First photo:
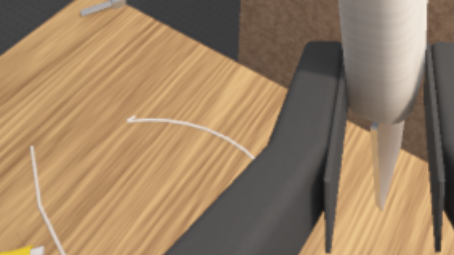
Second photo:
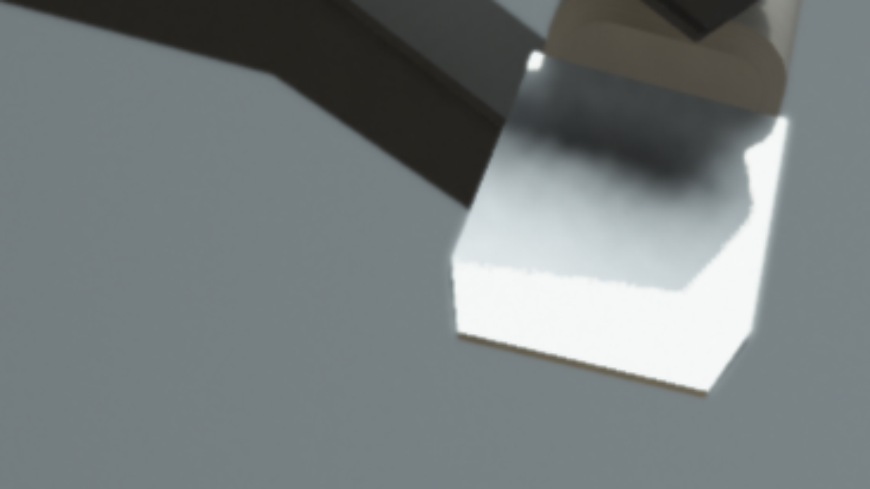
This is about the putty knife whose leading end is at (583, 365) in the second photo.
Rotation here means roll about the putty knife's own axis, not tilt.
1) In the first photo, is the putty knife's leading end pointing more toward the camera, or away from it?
Away

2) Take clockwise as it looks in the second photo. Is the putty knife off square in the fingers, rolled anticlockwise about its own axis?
Yes

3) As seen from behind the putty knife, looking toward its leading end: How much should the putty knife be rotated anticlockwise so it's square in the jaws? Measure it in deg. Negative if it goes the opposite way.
15
